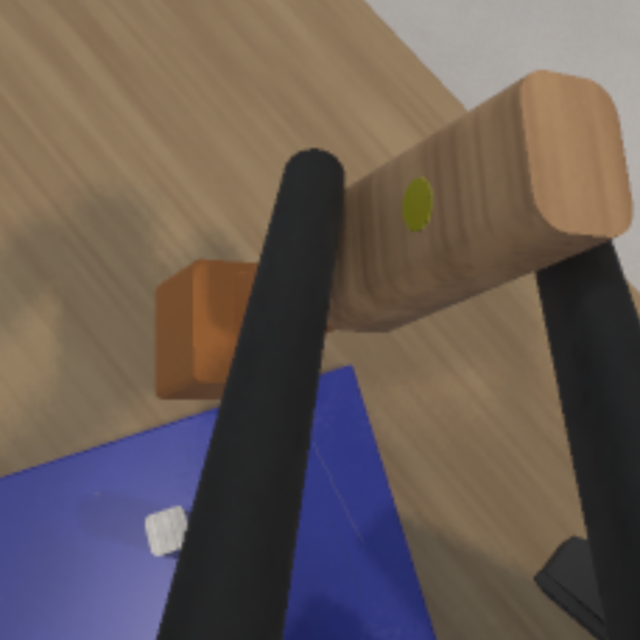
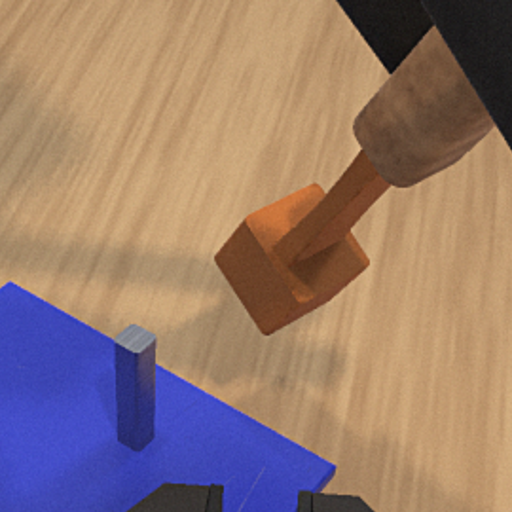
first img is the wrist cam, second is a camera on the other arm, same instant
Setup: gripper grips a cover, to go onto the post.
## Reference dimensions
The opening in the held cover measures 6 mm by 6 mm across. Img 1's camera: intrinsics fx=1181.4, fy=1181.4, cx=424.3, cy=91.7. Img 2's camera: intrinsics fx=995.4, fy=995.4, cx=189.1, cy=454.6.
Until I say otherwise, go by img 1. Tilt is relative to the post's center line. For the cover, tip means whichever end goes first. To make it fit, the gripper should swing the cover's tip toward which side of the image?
Right
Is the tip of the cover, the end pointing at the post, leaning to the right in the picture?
No
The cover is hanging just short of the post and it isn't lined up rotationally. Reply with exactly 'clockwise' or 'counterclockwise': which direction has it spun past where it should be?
clockwise
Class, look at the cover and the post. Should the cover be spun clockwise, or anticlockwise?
anticlockwise
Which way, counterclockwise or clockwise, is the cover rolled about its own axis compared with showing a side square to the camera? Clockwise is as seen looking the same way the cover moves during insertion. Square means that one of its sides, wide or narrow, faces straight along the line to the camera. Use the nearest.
clockwise
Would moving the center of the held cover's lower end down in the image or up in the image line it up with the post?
down
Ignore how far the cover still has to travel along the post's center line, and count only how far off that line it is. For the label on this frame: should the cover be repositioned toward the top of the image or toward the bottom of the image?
Bottom
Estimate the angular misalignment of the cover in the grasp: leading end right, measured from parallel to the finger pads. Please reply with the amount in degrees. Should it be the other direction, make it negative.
-28
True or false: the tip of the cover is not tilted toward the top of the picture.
True
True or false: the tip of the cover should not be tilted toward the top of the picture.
False
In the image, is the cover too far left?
No
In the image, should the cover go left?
Yes
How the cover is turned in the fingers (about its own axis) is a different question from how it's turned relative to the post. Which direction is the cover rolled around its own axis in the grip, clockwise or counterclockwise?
counterclockwise
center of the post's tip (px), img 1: x=167, y=530
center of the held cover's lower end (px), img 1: x=209, y=342
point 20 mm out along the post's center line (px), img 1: x=149, y=524
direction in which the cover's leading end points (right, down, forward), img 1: [-0.54, 0.37, 0.75]
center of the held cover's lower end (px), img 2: x=273, y=278
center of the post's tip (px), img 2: x=135, y=338
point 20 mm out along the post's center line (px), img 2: x=134, y=243
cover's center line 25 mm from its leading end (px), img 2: x=343, y=206
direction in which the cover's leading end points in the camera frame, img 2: [-0.34, 0.28, 0.90]
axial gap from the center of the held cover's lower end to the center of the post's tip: 4.5 mm
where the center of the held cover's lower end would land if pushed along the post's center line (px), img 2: x=270, y=298
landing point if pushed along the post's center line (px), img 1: x=211, y=348
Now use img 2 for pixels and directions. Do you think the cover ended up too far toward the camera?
No
